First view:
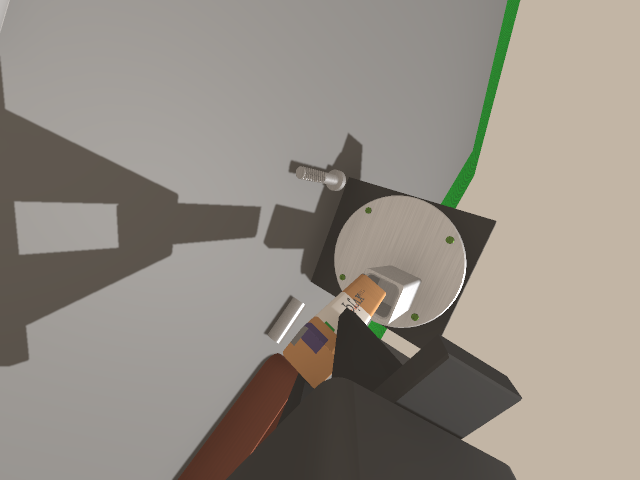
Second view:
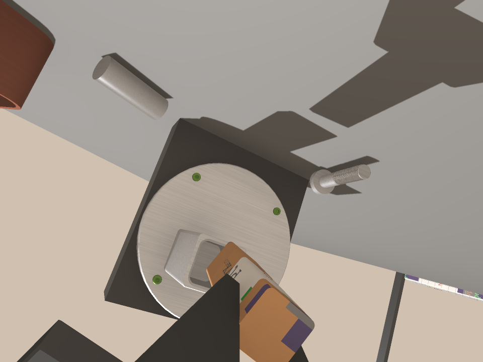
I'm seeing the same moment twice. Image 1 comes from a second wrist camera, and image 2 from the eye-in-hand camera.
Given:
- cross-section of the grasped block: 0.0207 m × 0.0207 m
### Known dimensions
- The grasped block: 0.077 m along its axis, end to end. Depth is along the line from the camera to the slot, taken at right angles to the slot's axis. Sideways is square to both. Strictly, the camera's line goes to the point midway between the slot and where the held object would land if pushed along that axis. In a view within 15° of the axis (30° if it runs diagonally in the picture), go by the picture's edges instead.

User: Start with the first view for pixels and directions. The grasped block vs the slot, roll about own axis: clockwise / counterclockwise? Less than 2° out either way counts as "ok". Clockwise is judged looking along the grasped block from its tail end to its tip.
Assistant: Clockwise

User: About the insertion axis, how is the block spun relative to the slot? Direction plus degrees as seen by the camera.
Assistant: CW 19°

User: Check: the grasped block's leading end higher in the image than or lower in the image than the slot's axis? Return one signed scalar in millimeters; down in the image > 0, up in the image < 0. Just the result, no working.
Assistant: -4.1

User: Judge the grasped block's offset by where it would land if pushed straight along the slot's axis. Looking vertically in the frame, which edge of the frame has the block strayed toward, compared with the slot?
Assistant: The top edge

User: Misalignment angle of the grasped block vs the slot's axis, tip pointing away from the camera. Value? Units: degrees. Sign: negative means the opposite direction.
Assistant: 0

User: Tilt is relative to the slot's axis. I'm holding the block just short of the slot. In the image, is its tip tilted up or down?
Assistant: Up

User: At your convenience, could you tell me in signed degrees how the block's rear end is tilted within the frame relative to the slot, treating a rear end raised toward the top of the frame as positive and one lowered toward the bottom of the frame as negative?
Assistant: -13°
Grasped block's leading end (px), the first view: (365, 293)
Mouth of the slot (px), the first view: (376, 295)
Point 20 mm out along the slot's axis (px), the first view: (365, 300)
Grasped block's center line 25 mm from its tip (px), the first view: (352, 307)
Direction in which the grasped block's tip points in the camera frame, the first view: [0.45, -0.17, 0.87]
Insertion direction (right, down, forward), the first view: [0.55, 0.04, 0.84]
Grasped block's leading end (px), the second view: (232, 267)
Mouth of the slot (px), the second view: (215, 266)
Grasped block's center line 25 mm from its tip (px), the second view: (241, 281)
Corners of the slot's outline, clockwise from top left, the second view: (203, 239), (241, 252), (227, 294), (188, 282)
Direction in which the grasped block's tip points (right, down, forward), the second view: [-0.20, -0.01, 0.98]
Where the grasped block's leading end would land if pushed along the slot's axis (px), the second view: (221, 263)
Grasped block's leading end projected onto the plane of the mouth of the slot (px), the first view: (374, 290)

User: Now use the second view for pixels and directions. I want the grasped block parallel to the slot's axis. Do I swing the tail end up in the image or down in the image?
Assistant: Up

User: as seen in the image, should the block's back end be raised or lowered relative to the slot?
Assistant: it should be raised.
